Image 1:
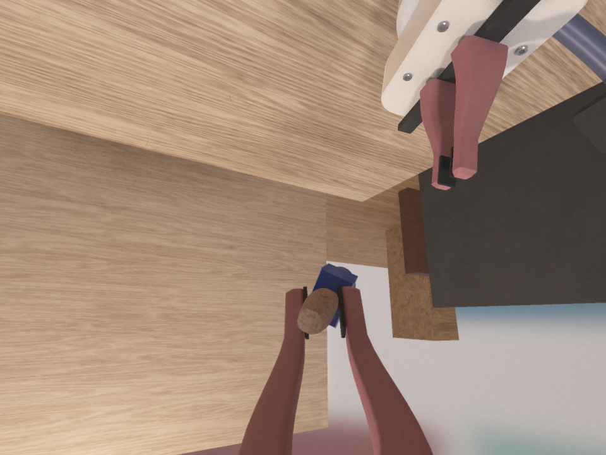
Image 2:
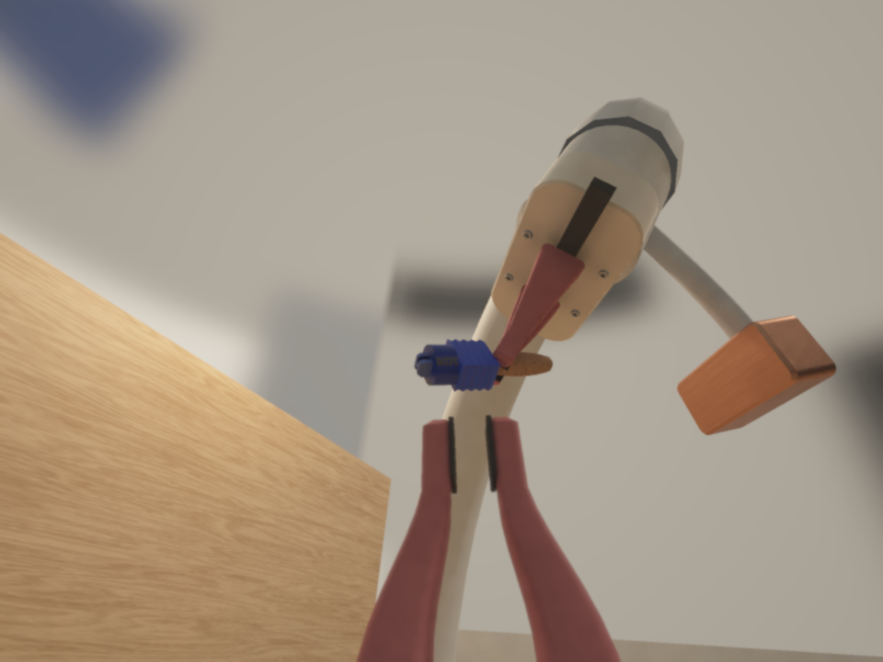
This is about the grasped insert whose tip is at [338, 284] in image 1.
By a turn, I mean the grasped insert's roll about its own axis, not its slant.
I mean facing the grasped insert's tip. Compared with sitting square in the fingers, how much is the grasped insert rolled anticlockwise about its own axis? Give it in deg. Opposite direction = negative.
26
